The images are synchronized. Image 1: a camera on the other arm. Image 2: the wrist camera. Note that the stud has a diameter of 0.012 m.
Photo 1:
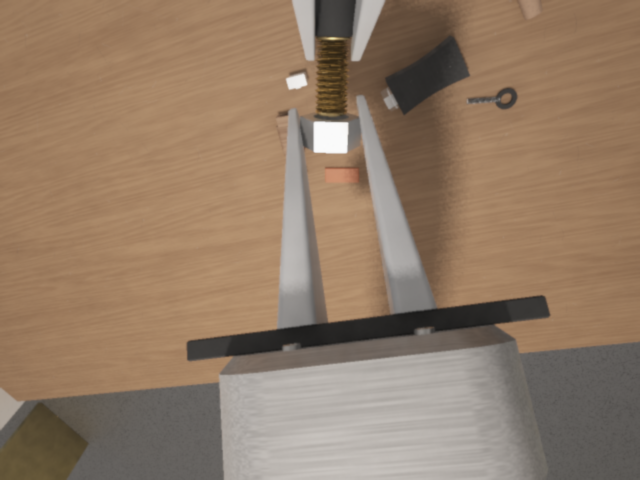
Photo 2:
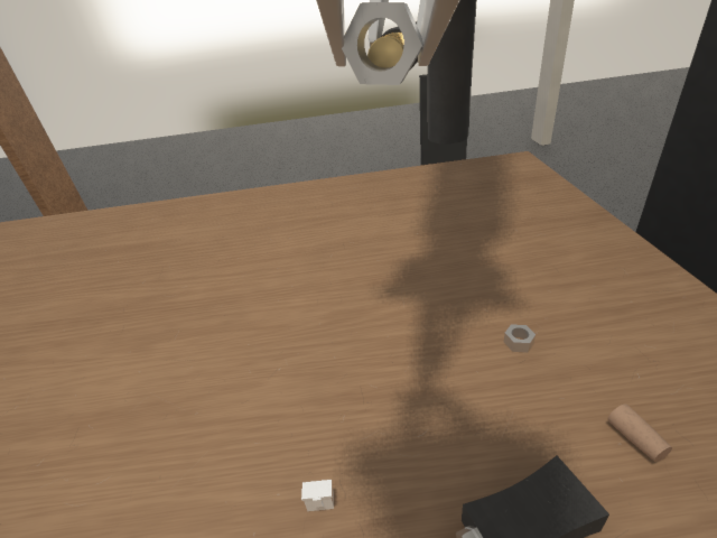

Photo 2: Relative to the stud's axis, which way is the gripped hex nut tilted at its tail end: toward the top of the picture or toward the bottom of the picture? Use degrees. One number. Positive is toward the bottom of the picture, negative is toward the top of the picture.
-1
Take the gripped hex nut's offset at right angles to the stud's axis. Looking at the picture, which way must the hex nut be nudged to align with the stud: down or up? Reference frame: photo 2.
Down
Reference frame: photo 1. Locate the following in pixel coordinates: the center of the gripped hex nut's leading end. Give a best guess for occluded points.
[331, 116]
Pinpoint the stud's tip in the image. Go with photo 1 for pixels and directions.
[331, 113]
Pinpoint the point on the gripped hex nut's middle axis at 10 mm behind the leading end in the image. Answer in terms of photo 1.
[330, 144]
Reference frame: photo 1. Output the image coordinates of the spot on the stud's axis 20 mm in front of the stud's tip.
[329, 166]
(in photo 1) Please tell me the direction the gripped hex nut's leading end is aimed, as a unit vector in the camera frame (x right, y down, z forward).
[0.01, -0.87, -0.48]
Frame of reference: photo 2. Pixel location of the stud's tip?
[386, 59]
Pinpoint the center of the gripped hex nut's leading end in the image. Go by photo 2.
[386, 43]
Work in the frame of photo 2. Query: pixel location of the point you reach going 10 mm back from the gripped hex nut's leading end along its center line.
[380, 45]
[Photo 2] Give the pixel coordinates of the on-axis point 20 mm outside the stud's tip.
[373, 66]
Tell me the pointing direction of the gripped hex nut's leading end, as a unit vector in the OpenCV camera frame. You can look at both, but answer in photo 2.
[0.21, -0.51, 0.84]
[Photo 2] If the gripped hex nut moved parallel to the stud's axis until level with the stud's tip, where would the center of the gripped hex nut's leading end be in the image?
[386, 43]
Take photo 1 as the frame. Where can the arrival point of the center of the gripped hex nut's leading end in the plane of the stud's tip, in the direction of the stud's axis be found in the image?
[331, 115]
